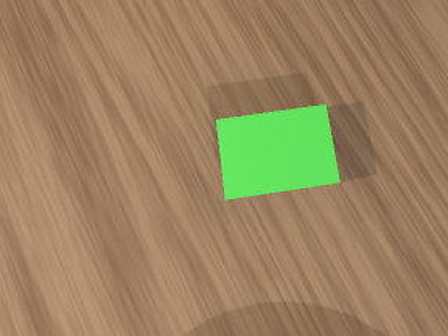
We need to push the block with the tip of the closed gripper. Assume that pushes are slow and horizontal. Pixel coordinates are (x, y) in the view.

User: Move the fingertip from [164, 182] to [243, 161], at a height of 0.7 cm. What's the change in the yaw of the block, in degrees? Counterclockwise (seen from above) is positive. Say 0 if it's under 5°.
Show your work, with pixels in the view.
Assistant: In the view, it goes mostly right.
The center of mass is at [276, 152].
The push's line passes through the center of mass.
Pushing right, through the center of mass, slides it with almost no turn.
Answer: 0
